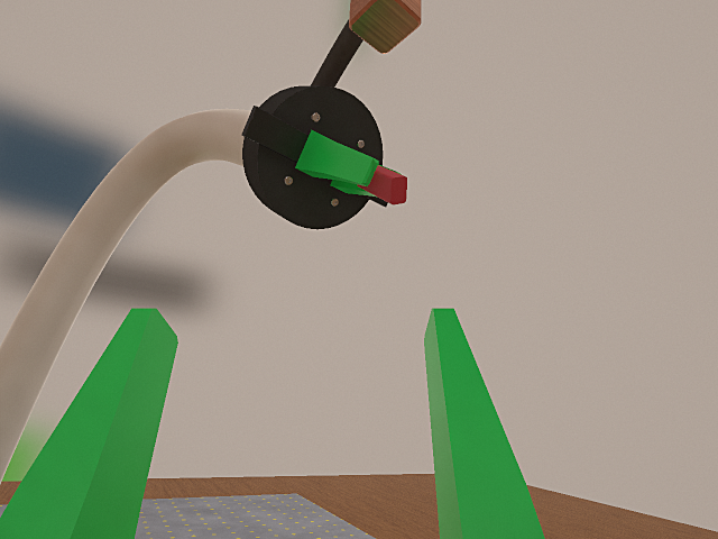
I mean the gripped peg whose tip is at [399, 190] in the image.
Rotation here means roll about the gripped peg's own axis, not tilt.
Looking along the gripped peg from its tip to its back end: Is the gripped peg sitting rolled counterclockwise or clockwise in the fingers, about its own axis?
Counterclockwise
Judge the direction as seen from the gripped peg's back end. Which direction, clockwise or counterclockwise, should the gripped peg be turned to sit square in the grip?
Counterclockwise
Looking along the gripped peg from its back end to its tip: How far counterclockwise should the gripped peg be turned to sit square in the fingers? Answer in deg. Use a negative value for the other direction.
30.6
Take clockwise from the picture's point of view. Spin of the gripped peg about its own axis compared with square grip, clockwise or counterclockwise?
Counterclockwise
